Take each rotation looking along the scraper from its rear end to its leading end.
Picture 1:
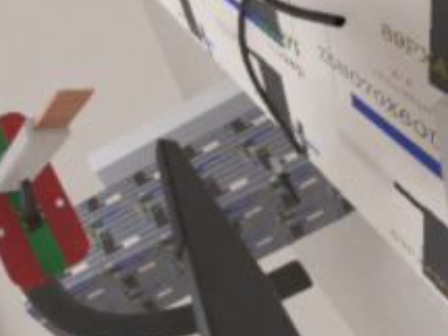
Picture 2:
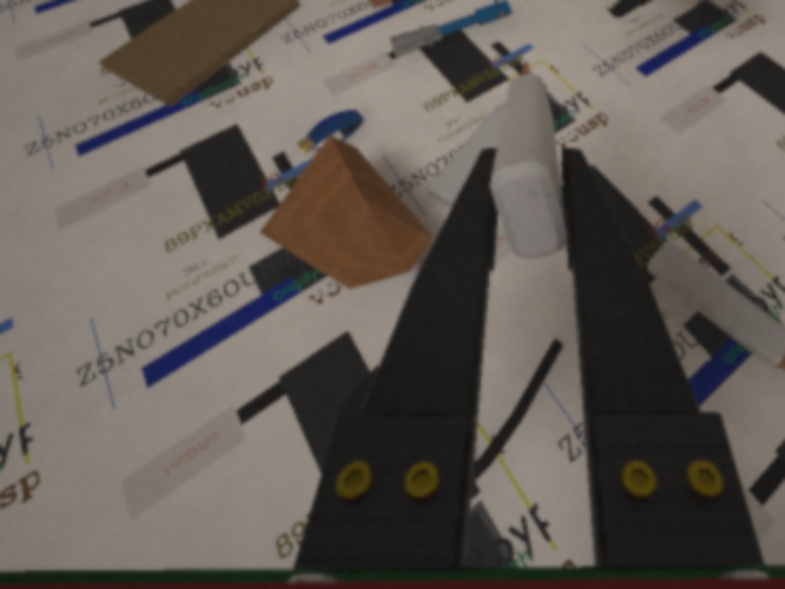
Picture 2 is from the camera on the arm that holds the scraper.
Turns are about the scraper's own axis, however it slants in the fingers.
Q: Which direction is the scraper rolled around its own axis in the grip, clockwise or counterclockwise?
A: counterclockwise
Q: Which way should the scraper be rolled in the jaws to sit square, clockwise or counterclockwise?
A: clockwise
